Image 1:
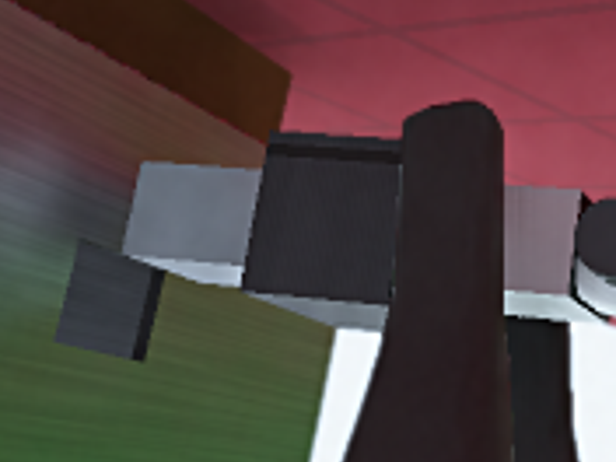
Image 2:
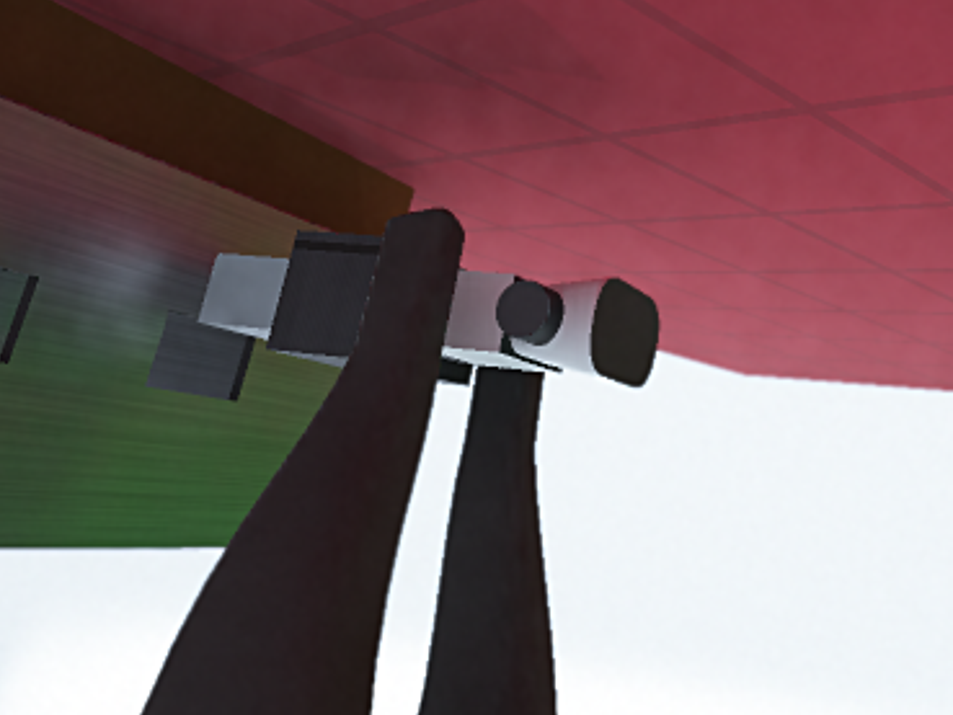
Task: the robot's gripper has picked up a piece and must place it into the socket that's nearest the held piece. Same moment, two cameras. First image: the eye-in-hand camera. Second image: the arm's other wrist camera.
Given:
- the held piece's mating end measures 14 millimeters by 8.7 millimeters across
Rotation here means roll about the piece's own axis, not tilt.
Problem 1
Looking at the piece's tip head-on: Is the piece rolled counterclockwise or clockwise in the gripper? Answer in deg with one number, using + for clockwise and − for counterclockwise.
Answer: 18.4
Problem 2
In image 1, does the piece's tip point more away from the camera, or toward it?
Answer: Away
